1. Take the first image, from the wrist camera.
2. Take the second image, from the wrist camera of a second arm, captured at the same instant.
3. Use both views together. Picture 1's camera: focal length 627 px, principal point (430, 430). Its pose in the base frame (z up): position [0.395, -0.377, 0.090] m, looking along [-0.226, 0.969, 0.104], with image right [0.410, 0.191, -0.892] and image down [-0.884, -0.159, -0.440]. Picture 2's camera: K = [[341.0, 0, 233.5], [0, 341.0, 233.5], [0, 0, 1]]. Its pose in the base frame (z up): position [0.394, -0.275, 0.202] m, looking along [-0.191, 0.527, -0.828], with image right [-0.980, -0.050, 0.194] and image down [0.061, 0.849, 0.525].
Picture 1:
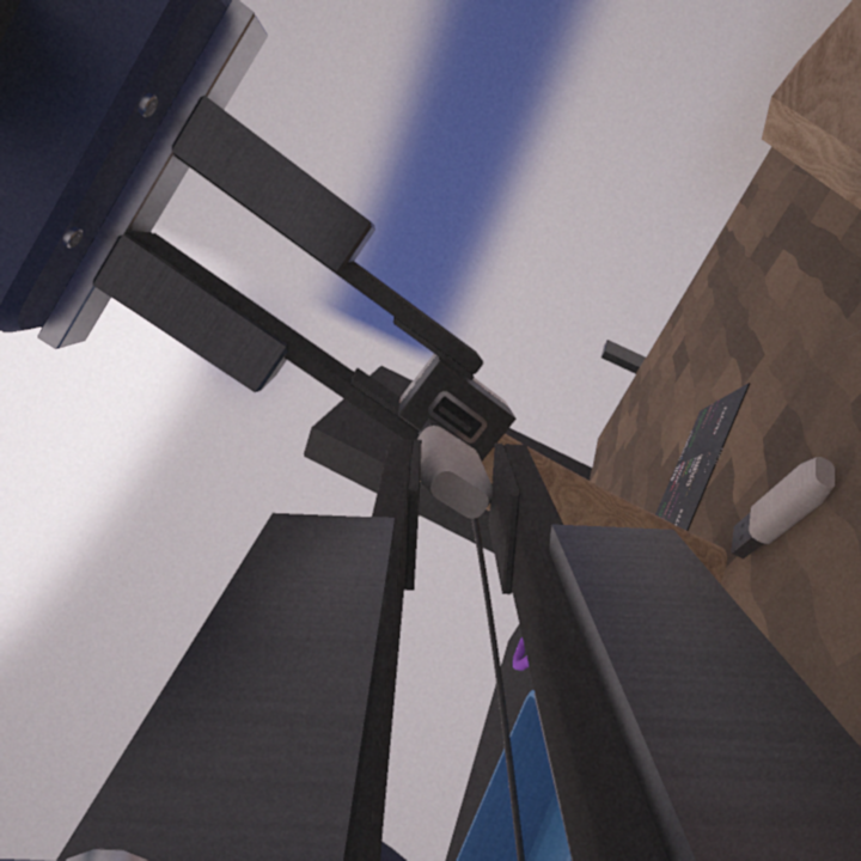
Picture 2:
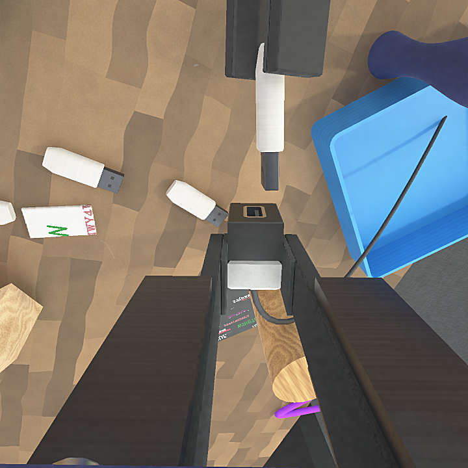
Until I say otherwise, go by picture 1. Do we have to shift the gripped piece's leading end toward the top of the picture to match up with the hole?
Yes
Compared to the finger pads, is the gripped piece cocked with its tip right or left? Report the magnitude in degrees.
Left, 2.8 degrees
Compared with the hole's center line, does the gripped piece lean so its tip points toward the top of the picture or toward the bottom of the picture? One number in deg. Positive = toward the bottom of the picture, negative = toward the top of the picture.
1.5
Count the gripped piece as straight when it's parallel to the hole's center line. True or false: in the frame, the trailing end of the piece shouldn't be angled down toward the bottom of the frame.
False
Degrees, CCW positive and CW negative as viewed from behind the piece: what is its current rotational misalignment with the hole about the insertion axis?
2.9°
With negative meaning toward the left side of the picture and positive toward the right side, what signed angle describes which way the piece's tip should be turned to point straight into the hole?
+1.7°
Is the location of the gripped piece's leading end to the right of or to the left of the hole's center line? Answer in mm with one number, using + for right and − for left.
-3.7
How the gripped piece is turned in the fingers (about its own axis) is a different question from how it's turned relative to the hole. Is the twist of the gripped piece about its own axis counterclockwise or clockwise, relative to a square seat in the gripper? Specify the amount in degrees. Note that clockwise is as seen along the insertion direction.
Clockwise, 31.6 degrees
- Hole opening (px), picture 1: (457, 417)
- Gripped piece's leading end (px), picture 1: (444, 438)
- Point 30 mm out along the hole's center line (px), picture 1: (465, 450)
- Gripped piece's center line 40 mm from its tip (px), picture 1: (458, 491)
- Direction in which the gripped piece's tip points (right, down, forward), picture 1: [-0.04, -0.23, 0.97]
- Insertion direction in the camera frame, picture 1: [-0.02, -0.25, 0.97]
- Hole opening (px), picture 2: (254, 211)
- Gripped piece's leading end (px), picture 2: (269, 187)
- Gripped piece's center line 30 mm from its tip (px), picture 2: (269, 89)
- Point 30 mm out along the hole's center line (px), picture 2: (256, 119)
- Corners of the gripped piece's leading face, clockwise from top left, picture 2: (260, 184), (273, 183), (279, 190), (264, 190)
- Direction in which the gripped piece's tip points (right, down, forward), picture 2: [0.03, 0.95, 0.32]
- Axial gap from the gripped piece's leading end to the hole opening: 8.7 mm
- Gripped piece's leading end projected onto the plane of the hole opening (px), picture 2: (268, 212)
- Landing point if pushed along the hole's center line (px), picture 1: (443, 429)
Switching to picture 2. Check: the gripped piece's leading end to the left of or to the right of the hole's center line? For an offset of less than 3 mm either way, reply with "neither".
Right
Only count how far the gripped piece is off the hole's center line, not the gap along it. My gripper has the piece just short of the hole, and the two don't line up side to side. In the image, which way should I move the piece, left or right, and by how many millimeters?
Left, 4.9 mm
